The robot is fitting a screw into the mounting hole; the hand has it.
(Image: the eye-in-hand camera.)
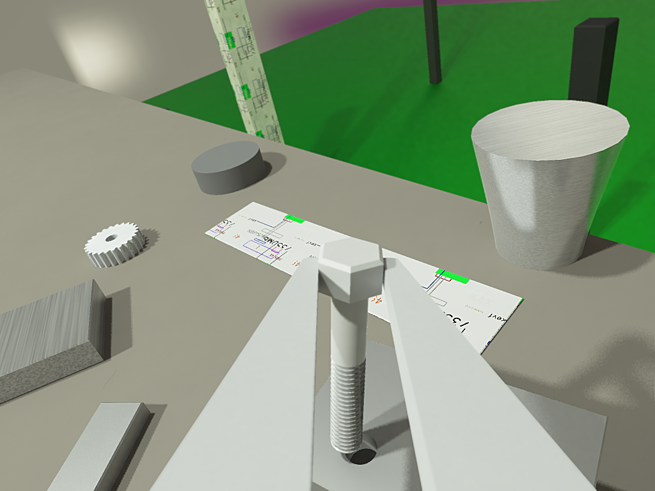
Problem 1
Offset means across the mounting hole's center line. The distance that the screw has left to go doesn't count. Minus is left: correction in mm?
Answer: 2.9 mm
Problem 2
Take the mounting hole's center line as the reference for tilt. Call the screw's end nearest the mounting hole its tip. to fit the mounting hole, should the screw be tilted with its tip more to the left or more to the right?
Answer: right
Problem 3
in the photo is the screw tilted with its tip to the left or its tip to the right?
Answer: left
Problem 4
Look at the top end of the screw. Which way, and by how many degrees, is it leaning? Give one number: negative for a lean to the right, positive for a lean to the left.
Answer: -13°
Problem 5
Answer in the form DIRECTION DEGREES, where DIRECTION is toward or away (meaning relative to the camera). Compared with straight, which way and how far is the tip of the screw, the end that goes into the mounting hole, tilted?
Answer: toward 6
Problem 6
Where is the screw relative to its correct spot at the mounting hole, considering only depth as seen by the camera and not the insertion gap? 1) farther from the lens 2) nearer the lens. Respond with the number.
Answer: 1
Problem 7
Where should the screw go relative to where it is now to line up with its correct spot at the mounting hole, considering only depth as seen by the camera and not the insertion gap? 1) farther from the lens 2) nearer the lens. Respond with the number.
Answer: 2
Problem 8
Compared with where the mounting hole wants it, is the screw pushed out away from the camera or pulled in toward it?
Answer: Pushed out
